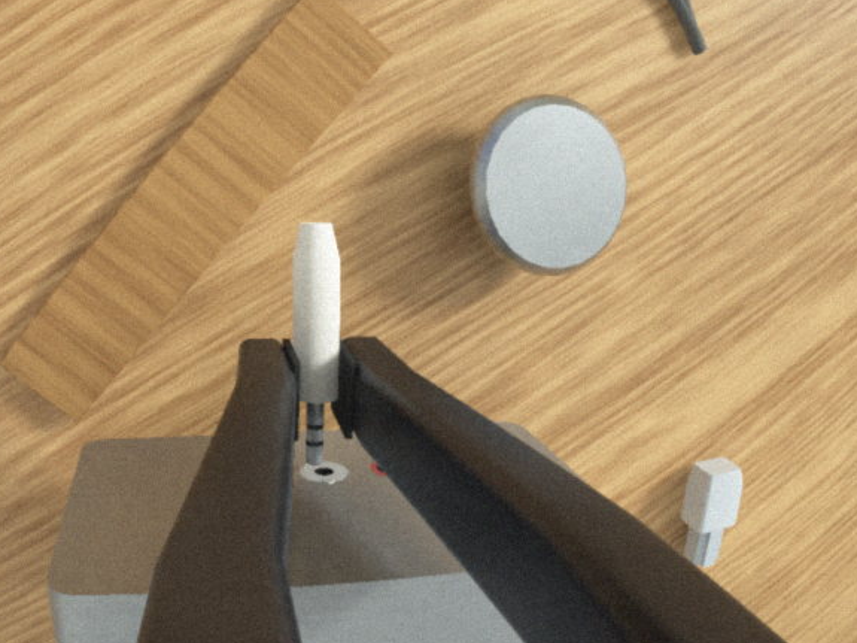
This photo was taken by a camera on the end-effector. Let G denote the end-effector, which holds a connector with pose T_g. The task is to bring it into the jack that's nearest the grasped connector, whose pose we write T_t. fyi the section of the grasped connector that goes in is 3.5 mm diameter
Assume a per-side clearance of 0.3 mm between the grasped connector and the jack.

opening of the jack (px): [323, 471]
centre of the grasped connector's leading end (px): [314, 463]
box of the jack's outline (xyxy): [314, 467, 333, 475]
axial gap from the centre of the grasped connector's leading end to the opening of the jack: 2 mm
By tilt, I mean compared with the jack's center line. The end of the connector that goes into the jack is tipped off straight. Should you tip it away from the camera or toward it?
away
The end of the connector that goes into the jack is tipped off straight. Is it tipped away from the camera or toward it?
toward
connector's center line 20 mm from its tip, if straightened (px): [316, 368]
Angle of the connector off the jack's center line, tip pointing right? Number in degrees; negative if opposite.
+1
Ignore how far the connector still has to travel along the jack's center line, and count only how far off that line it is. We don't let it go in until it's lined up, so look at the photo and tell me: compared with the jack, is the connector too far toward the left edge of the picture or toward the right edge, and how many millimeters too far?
Toward the left edge, 2 mm
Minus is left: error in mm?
-2 mm
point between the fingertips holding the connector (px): [310, 374]
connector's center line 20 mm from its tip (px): [315, 367]
